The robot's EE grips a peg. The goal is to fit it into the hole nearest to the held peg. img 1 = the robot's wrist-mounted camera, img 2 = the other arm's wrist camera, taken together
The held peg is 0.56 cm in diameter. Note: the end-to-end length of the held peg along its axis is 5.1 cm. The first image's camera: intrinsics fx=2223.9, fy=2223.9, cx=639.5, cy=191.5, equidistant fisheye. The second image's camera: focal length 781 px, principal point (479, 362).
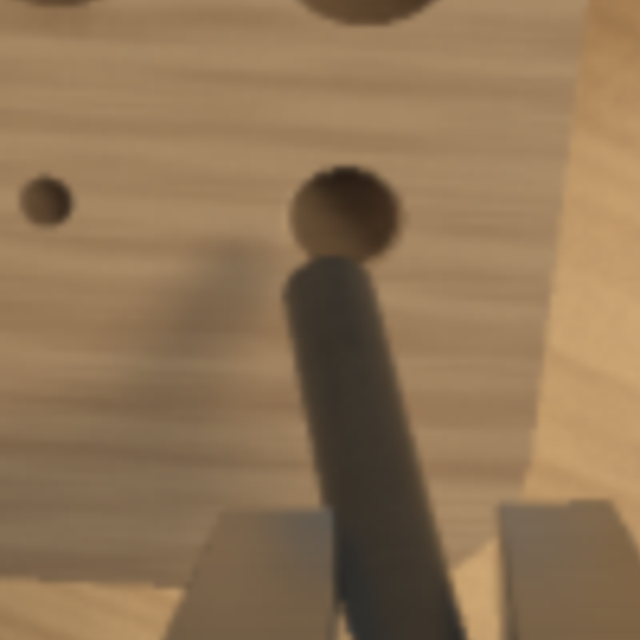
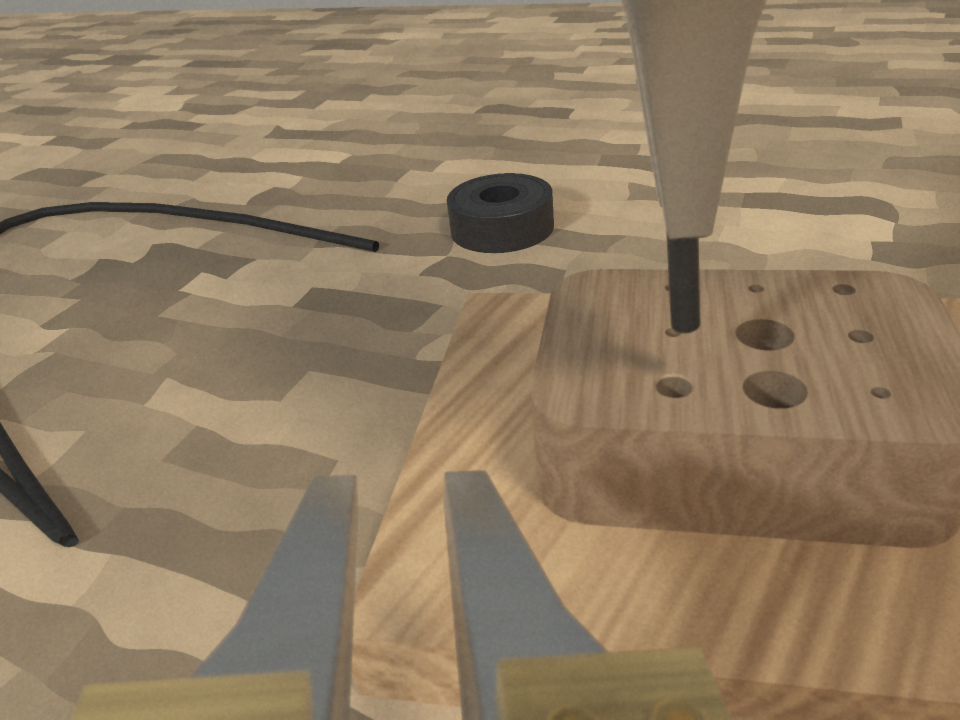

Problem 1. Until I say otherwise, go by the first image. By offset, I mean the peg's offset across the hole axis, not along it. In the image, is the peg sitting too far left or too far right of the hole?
Left
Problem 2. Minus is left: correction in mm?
1.1 mm
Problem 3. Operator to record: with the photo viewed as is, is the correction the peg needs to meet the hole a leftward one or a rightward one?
Rightward
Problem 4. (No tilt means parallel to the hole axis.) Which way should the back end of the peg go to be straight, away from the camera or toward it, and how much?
Toward the camera, 5 degrees.
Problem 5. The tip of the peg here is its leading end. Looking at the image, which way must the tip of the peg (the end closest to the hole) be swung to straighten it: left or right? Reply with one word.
right
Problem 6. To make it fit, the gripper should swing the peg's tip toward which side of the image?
Right
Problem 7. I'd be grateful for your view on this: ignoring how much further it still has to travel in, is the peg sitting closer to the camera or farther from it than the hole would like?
closer
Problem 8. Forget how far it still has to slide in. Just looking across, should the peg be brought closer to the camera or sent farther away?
farther away
